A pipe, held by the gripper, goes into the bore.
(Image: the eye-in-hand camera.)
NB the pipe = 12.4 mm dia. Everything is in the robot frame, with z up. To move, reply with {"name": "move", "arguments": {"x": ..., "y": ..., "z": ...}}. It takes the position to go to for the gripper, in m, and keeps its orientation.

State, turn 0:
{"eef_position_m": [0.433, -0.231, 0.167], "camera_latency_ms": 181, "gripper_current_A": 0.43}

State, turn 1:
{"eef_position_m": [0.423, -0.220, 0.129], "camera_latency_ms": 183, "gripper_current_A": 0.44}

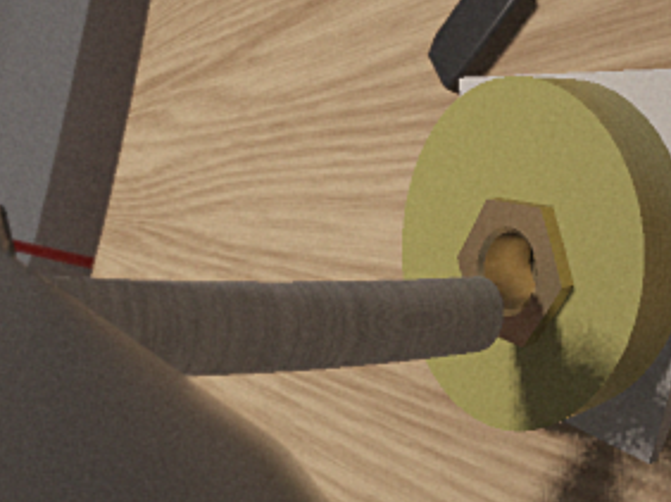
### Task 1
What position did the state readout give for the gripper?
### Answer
[0.423, -0.220, 0.129]

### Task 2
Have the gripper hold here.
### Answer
{"name": "move", "arguments": {"x": 0.423, "y": -0.220, "z": 0.129}}

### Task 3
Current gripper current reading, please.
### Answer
0.44 A
